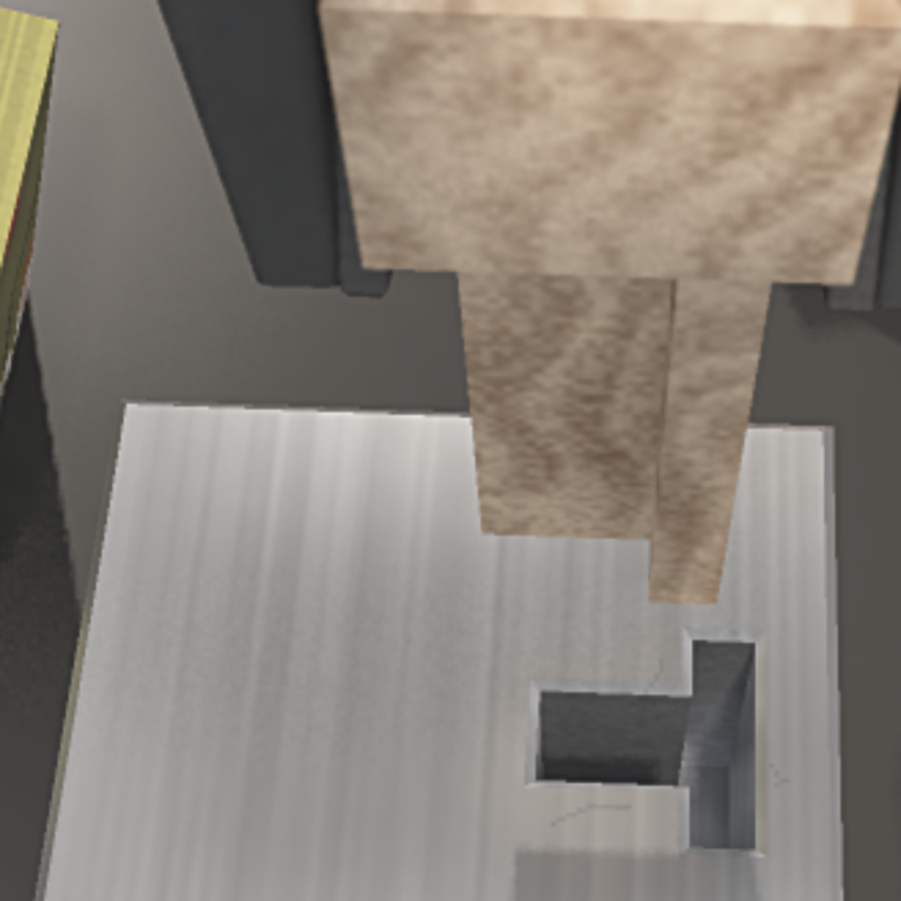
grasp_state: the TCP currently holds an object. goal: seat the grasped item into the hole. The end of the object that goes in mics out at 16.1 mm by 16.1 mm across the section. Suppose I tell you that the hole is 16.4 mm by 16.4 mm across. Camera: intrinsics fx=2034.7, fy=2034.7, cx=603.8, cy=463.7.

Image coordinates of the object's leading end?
x=601, y=493

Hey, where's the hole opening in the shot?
x=647, y=736

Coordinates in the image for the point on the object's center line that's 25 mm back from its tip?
x=607, y=307

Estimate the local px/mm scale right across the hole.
13.4

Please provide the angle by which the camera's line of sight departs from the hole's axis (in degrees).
20

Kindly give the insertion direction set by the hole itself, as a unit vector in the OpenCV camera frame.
[-0.02, 0.47, 0.88]

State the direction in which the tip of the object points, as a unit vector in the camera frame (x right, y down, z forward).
[-0.02, 0.44, 0.90]

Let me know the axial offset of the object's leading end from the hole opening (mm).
18.0

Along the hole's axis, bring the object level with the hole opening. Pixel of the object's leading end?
x=597, y=599

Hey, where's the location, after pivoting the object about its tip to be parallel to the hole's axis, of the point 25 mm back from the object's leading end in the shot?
x=607, y=297

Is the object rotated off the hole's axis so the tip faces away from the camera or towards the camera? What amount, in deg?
1° away

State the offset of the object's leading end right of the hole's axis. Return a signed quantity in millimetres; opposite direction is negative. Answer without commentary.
-4.4

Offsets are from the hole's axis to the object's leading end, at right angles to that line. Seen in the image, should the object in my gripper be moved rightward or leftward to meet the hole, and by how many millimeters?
Rightward, 4.4 mm

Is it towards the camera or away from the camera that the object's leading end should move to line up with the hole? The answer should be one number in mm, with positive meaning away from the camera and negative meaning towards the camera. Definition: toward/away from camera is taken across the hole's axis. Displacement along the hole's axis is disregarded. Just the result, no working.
-10.8
